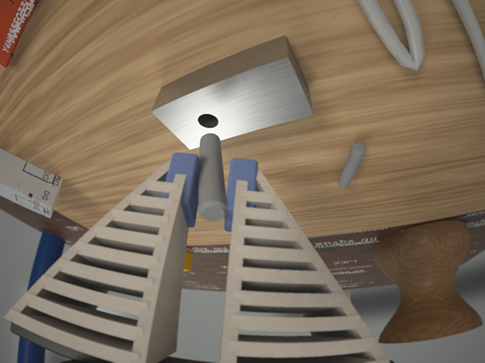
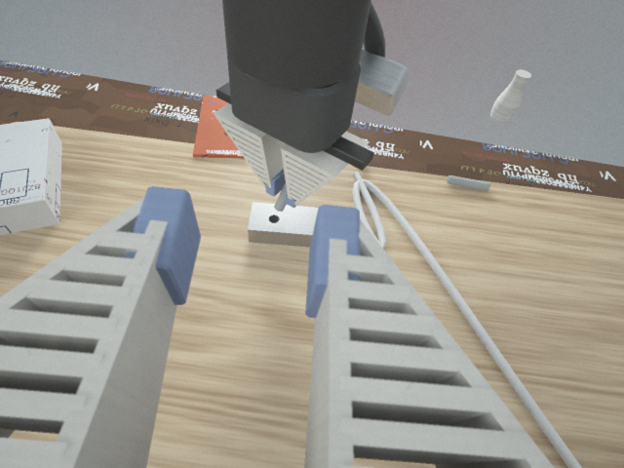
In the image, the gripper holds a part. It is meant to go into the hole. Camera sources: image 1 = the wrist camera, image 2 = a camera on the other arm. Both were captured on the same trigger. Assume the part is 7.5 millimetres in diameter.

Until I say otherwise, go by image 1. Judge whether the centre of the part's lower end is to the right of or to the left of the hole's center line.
right

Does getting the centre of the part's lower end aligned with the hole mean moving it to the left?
yes

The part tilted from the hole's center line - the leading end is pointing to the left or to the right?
left

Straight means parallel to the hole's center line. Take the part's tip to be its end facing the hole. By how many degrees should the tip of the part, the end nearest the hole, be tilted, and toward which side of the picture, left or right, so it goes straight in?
6° to the right

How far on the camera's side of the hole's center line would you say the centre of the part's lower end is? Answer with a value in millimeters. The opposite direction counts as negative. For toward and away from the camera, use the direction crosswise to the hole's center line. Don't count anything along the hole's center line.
+2.2

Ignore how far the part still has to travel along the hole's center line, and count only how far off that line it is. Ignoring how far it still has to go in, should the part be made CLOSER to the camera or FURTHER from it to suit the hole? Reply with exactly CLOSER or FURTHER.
FURTHER

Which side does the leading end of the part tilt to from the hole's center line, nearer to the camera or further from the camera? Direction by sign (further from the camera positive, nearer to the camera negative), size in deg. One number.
+21

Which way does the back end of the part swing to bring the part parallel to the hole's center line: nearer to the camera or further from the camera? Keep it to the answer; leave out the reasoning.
further
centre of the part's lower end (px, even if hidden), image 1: [210, 140]
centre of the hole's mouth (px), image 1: [208, 121]
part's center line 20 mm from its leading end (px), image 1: [211, 175]
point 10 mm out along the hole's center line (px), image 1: [203, 140]
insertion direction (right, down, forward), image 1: [0.07, -0.85, 0.51]
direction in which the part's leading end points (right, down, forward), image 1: [-0.13, -0.63, 0.76]
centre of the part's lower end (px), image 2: [278, 209]
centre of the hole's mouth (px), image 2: [274, 218]
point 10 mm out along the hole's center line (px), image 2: [274, 210]
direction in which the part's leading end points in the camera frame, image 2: [-0.39, 0.70, 0.60]
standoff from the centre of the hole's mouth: 11.1 mm
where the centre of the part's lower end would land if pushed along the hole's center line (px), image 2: [278, 219]
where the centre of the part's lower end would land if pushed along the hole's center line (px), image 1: [214, 118]

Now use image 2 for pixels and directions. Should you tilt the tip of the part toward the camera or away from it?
away
